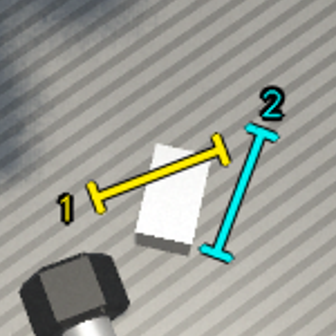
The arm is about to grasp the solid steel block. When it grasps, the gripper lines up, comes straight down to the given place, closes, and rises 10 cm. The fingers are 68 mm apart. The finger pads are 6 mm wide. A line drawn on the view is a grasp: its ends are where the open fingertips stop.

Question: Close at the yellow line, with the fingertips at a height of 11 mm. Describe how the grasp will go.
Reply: It slips out as the fingers close.
